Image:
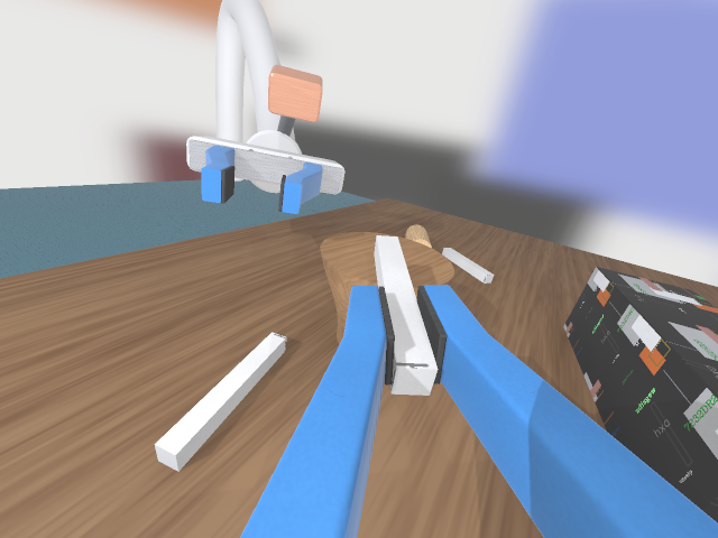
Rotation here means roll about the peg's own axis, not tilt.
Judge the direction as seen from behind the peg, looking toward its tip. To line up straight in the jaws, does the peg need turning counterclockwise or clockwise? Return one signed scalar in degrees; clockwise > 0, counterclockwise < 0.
-4.5
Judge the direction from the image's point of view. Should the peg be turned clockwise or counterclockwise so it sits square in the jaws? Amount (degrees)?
counterclockwise, 4.5°
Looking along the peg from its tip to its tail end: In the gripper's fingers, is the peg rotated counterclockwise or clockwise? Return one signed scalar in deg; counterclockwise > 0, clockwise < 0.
4.5
